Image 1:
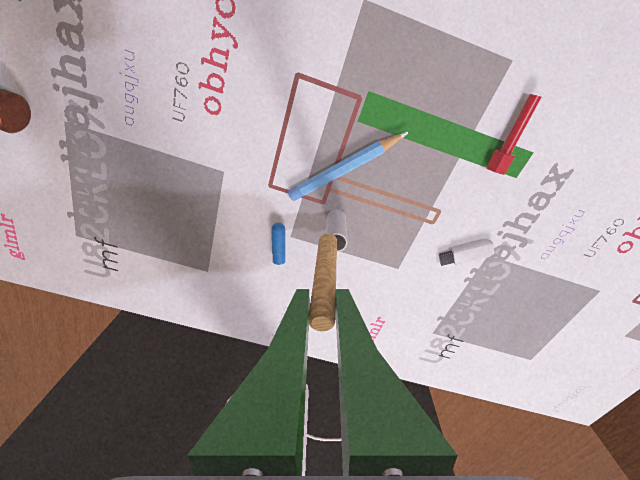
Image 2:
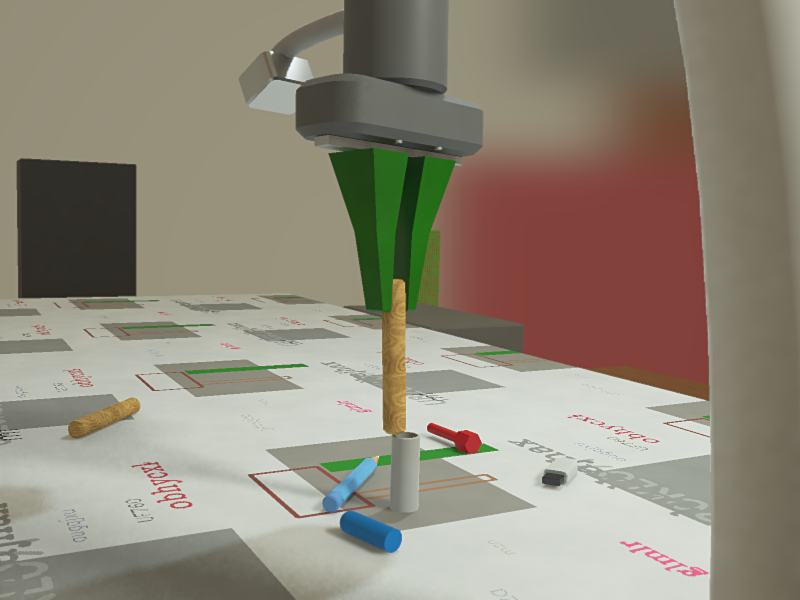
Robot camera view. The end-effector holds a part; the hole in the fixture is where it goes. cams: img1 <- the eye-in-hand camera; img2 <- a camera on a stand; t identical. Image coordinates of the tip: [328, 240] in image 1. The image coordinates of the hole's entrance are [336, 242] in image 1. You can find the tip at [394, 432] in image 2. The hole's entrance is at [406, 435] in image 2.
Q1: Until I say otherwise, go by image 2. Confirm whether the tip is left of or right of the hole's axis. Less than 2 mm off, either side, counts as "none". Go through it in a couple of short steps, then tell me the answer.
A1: Tip at [394, 432], hole at [406, 435]
Gap along the axis ≈ 2.0 mm
Pushed straight in, it lands at [394, 435]
Its miss has a component of 11.6 px left
Scale that way ≈ 1.67 px/mm
Offset = 11.6 / 1.67 = 6.9 mm
Answer: Left

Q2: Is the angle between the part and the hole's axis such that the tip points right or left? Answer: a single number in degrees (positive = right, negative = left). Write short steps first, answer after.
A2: Tip at [394, 432]
50 mm back along its center line: [393, 349]
If it were straight, that would be at [396, 349]
The difference has a component of 2.9 px left
At about 1.69 px/mm, that's 2.9 / 1.69 = 1.7 mm
Its rear end leans asin(1.7 / 50) = 2° that way, so its tip points right
Answer: +2
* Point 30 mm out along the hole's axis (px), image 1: [336, 264]
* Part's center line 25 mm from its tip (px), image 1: [326, 256]
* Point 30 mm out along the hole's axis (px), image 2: [407, 385]
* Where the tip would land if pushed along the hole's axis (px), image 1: [328, 239]
